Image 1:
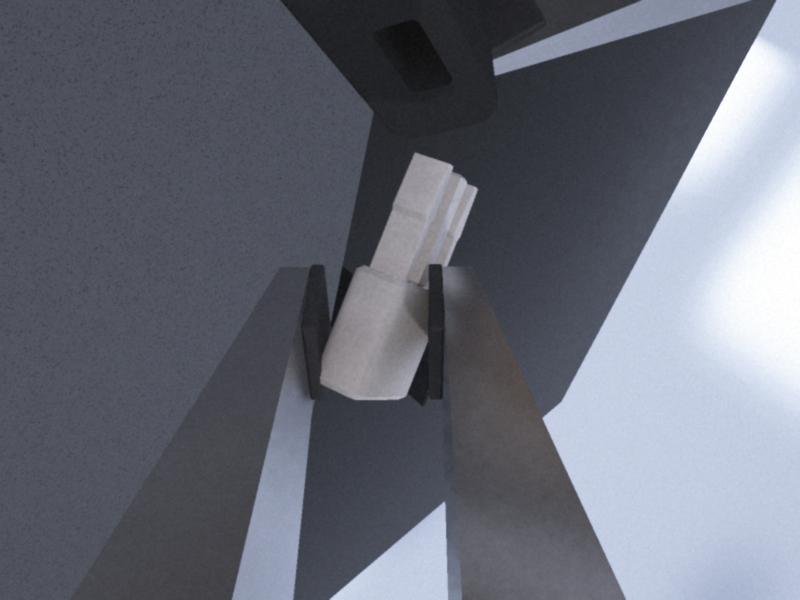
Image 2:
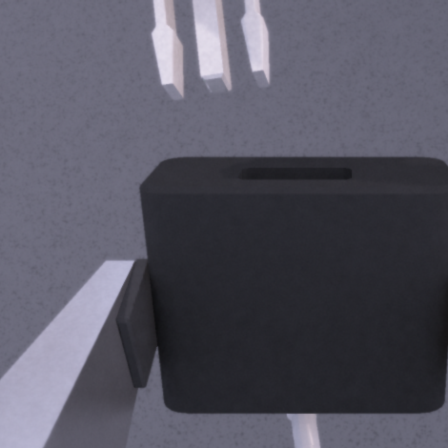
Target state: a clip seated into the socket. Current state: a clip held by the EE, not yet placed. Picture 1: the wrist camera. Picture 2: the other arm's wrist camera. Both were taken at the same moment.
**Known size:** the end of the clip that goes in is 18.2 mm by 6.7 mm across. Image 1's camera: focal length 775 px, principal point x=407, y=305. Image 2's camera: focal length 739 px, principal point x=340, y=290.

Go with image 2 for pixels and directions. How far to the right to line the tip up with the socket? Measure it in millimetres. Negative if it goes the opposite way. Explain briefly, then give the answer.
Tip at x=217, y=85, socket at x=295, y=173
Gap along the axis ≈ 14.6 mm
Pushed straight in, it lands at x=222, y=173
Its miss has a component of 72.7 px to the left
Scale that way ≈ 5.9 px/mm
Offset = 72.7 / 5.9 = 12.3 mm
Final answer: 12.3

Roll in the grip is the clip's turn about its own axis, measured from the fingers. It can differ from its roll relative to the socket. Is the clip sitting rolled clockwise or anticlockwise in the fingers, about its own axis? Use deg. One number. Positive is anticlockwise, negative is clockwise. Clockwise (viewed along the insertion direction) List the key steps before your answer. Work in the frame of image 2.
Across its tip, its midline runs from x=167, y=92 to x=266, y=78
Square in the fingers, that would run from x=176, y=99 to x=260, y=71
So it's rolled about 22° anticlockwise
Final answer: 22

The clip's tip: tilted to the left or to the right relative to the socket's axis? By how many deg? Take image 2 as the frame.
right, 4 degrees

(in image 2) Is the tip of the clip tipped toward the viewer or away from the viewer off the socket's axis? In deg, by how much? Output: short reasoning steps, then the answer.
If it were straight, the clip would be seen about 81° from end-on
It's seen about 113° from end-on
Its tail end leans 113 - 81 = 32° away from the viewer, so its tip points toward the viewer
Final answer: toward, 32 degrees
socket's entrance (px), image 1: x=414, y=59
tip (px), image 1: x=447, y=171
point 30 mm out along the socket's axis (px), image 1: x=430, y=231
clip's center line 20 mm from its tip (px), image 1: x=404, y=281
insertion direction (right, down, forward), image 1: [-0.08, -0.95, 0.29]
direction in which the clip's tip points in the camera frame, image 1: [0.37, -0.93, -0.04]
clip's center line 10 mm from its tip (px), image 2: x=210, y=27
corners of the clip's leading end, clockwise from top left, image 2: x=161, y=84, x=263, y=69, x=269, y=86, x=173, y=100
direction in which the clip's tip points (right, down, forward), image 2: [0.13, 0.98, -0.12]
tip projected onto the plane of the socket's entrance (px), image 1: x=440, y=96
